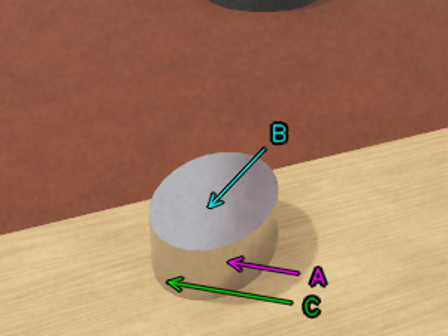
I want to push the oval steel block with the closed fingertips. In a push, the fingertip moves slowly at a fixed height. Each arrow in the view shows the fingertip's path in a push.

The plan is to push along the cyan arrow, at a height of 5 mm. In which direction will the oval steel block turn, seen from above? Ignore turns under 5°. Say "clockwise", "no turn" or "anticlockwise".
anticlockwise
